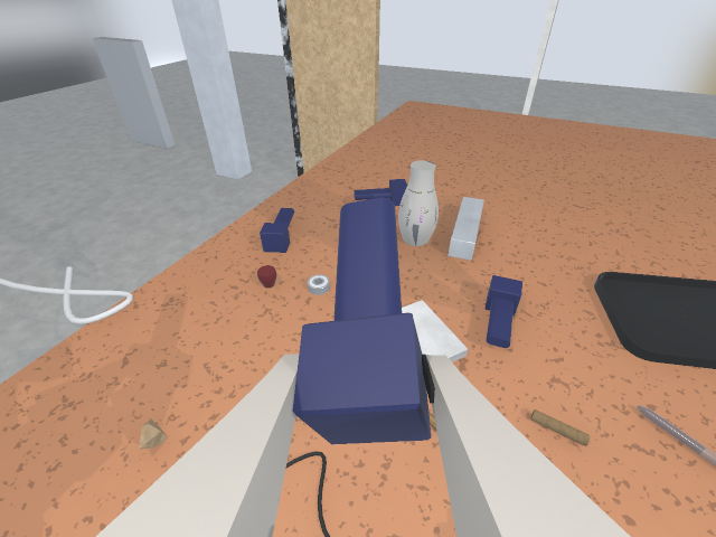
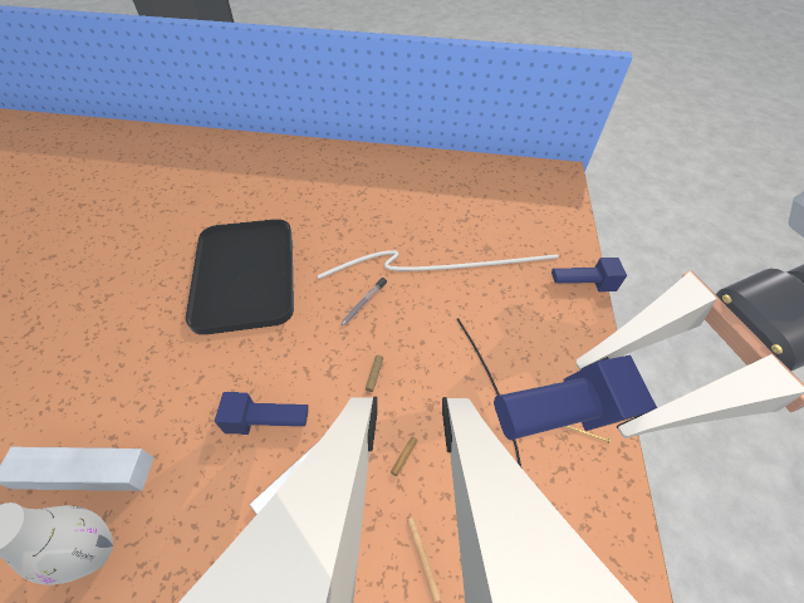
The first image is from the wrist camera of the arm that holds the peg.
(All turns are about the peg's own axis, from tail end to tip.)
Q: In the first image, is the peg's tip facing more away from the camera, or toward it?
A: away
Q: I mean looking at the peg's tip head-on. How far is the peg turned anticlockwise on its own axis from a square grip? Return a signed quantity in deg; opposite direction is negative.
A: -12.8
